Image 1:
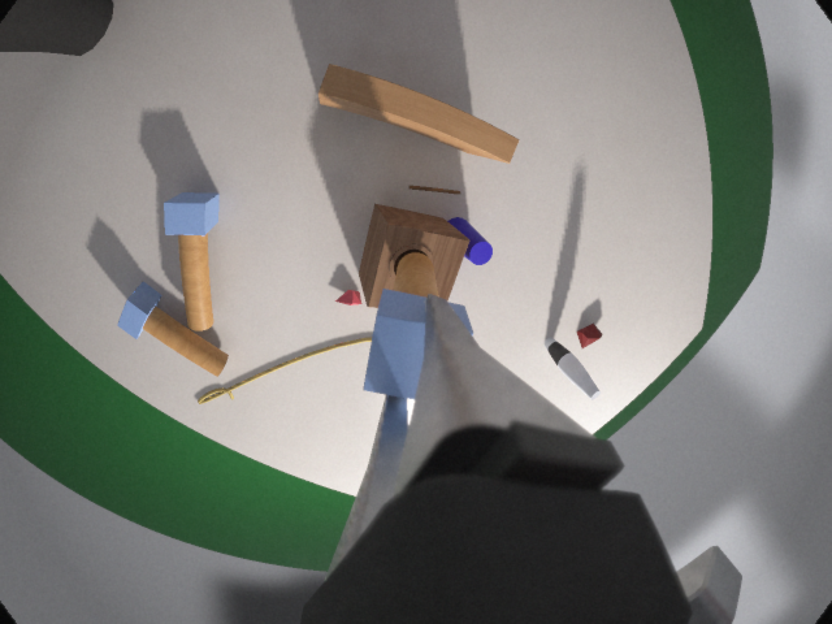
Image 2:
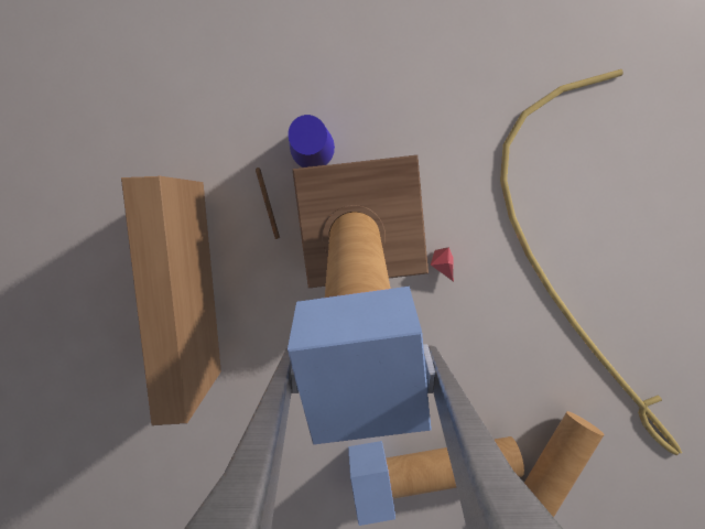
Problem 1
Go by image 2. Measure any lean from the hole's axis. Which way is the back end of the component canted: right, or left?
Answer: It's canted left.

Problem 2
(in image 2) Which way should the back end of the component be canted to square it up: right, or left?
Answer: It should be canted right.

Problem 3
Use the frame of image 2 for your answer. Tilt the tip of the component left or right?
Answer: Left

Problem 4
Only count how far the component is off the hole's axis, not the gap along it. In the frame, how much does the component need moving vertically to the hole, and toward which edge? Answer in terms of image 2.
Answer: 1.3 mm, toward the bottom edge

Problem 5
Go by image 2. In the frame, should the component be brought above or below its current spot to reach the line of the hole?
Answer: Below

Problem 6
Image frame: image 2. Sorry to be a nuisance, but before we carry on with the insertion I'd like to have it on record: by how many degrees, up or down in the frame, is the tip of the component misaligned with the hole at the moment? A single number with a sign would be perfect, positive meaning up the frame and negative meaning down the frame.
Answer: +17°

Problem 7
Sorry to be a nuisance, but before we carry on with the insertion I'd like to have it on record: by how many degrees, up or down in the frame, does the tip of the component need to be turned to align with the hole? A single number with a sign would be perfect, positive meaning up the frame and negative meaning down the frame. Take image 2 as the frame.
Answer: -17°
